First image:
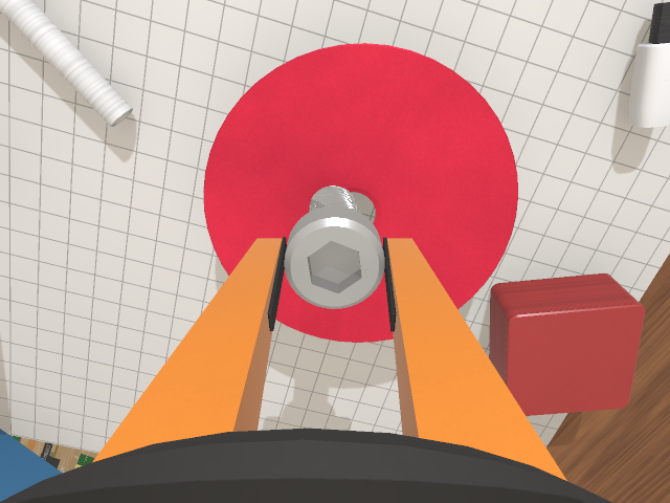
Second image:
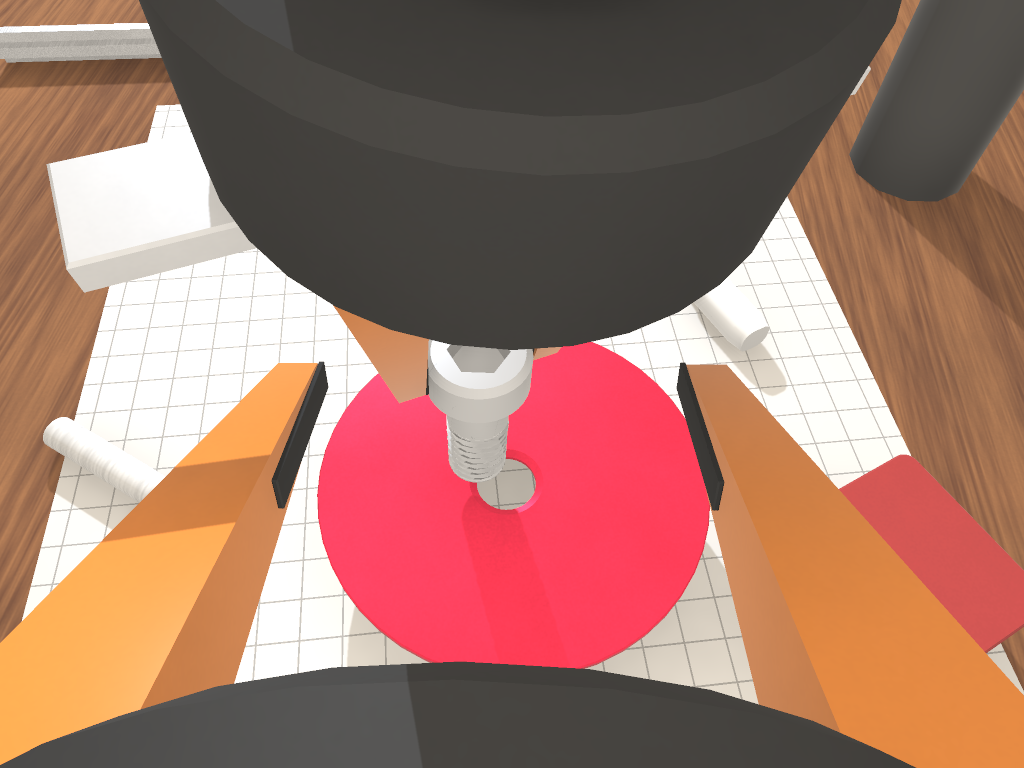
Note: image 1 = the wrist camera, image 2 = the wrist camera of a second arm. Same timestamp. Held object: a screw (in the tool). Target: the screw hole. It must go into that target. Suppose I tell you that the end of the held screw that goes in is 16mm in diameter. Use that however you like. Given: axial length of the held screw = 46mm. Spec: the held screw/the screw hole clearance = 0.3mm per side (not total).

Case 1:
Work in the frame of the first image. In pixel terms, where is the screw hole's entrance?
(352,215)
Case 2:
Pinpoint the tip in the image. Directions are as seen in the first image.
(333,207)
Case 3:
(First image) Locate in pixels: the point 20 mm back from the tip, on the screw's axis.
(333,229)
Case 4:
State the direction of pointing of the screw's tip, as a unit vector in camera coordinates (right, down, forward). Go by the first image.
[-0.03, -0.40, 0.92]
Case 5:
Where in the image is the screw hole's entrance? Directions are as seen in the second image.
(506,480)
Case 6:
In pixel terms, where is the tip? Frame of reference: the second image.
(477,458)
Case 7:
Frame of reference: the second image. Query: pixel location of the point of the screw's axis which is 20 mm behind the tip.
(477,416)
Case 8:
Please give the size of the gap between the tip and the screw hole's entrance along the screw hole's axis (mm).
7.6
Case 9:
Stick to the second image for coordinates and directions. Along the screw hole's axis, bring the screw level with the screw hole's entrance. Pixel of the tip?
(477,472)
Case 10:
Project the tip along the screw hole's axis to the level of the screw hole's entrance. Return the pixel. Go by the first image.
(333,200)
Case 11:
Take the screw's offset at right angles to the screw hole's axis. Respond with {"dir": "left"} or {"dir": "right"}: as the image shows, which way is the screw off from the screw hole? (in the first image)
{"dir": "left"}
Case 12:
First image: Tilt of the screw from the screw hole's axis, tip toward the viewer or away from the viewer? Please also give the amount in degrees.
1.3° away
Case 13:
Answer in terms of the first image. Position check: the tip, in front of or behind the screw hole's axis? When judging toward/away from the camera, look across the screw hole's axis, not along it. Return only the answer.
In front
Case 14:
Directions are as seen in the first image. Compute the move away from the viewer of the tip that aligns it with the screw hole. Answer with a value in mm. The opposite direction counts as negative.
5.5
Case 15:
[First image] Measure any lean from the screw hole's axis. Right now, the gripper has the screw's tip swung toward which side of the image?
Left
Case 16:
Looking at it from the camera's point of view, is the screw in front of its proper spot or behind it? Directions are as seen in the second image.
behind
